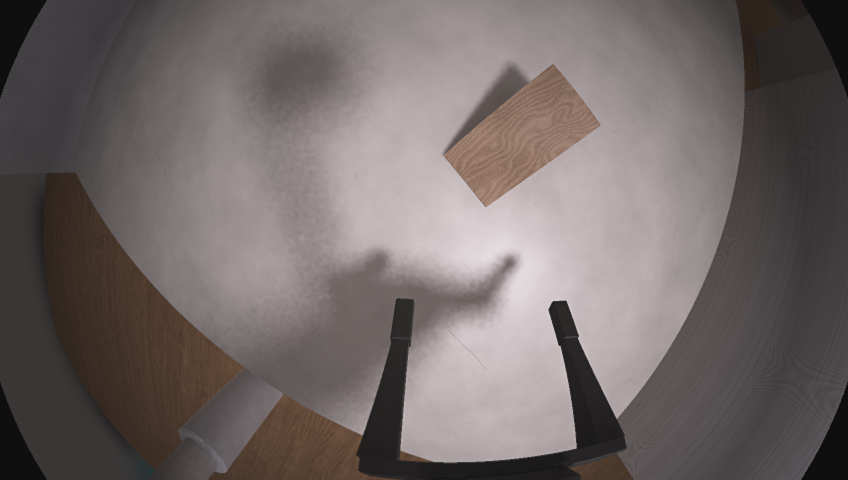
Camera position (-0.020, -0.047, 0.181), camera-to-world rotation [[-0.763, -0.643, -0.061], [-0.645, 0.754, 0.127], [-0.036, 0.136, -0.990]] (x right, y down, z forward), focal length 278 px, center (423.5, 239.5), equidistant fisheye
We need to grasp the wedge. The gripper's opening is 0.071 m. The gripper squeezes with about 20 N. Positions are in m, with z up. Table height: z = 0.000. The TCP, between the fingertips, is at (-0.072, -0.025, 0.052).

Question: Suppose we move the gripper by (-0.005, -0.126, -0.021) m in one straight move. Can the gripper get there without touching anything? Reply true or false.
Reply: false

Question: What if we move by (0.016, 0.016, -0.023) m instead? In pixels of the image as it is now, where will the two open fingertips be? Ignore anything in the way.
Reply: (377, 291) and (499, 296)
